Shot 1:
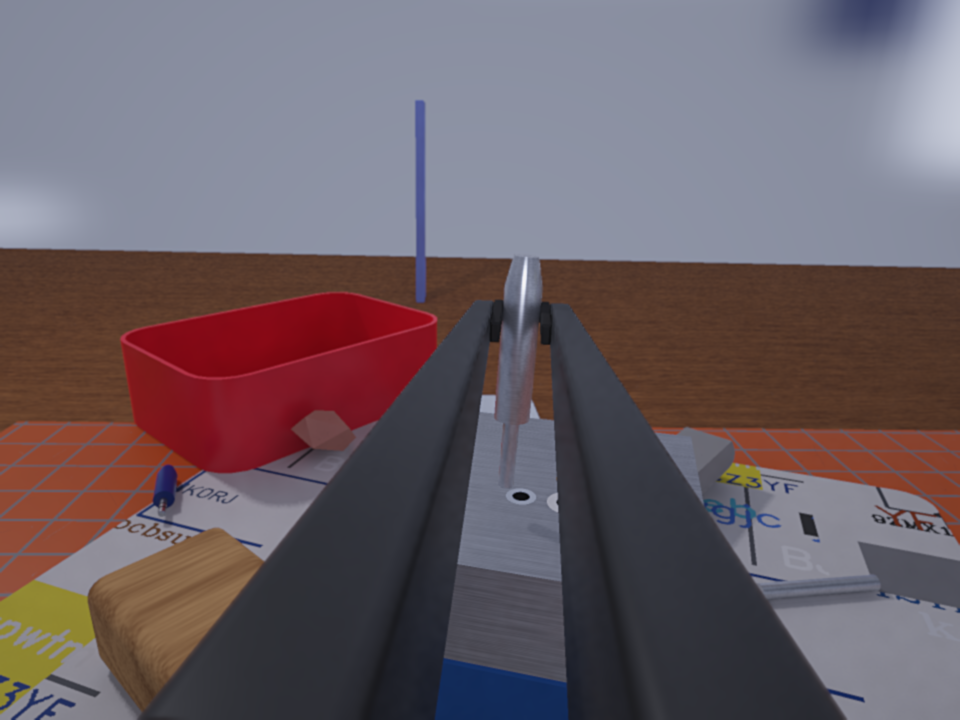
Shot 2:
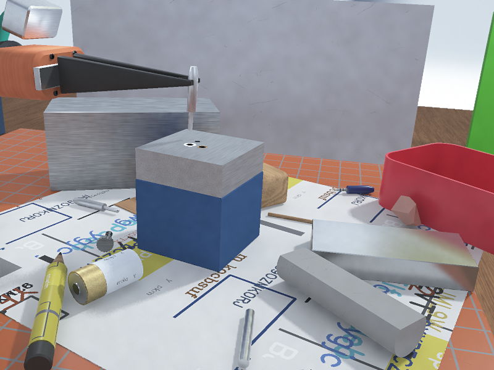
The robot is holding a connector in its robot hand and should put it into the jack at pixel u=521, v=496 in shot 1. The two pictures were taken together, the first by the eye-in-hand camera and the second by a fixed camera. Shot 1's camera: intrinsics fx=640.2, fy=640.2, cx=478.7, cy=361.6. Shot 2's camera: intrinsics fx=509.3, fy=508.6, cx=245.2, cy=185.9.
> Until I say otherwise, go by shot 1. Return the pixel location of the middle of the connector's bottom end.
(505, 486)
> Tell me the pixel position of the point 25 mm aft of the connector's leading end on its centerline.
(514, 390)
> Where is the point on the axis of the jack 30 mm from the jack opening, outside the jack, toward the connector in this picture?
(526, 391)
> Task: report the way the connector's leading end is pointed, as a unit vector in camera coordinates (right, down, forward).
[-0.07, 0.96, 0.27]
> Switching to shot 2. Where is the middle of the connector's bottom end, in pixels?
(190, 130)
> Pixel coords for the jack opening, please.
(197, 141)
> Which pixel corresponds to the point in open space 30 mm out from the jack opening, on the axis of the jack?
(197, 108)
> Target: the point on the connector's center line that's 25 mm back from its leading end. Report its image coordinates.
(191, 103)
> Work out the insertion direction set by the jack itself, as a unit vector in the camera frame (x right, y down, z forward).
[-0.05, 0.94, 0.35]
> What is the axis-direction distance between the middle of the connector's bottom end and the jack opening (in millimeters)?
7.9
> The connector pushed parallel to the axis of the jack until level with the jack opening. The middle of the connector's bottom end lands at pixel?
(189, 139)
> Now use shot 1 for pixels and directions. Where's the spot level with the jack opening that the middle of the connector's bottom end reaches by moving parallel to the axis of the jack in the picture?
(504, 513)
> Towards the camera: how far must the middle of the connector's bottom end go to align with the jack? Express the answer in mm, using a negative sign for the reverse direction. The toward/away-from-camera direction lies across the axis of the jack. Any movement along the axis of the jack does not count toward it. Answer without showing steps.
-8.8
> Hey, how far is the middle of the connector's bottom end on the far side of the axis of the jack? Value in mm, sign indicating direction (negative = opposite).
-8.8
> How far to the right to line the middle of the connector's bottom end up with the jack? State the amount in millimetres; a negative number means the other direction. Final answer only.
+4.1
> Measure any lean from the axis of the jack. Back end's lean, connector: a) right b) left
a
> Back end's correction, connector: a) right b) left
b
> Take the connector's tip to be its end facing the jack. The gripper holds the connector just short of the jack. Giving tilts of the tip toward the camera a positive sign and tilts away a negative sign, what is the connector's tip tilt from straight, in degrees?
+4°
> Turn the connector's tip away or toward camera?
away
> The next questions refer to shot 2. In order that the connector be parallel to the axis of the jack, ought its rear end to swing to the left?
Yes
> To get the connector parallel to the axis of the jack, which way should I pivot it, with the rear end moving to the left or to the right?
Left
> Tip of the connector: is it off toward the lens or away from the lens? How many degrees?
Away from the lens, 4°
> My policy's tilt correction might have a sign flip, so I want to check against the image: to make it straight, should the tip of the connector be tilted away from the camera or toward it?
The tip should be tilted toward the camera.
